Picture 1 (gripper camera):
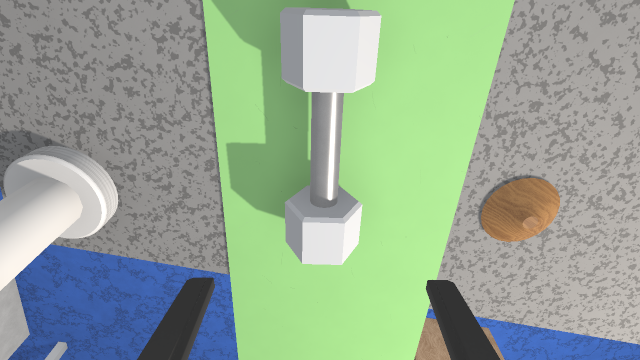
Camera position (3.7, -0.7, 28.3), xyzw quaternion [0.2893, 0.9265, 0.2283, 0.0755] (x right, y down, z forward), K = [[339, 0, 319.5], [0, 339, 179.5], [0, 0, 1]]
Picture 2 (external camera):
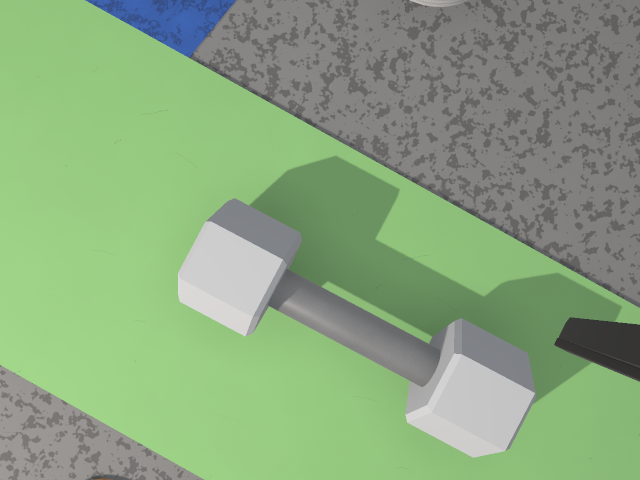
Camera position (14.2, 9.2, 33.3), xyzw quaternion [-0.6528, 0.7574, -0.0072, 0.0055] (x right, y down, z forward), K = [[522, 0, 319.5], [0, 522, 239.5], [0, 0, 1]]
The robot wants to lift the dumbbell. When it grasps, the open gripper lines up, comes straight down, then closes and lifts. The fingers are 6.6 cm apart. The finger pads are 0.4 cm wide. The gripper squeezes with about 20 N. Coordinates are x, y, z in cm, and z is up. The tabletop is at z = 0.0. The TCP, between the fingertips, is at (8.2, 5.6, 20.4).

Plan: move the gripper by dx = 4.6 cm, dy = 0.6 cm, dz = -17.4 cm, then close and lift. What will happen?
A finger hits the dumbbell on the way in.

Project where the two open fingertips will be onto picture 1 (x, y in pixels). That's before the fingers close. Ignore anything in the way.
(239, 152) and (320, 153)

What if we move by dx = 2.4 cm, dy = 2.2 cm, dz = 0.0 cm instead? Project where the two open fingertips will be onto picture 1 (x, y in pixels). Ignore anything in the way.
(208, 346) and (393, 348)

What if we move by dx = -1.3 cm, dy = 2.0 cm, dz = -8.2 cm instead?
(301, 183) and (423, 184)

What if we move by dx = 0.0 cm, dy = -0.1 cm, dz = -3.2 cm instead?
(235, 221) and (402, 223)

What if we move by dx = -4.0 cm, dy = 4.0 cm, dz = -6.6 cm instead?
(367, 200) and (500, 202)
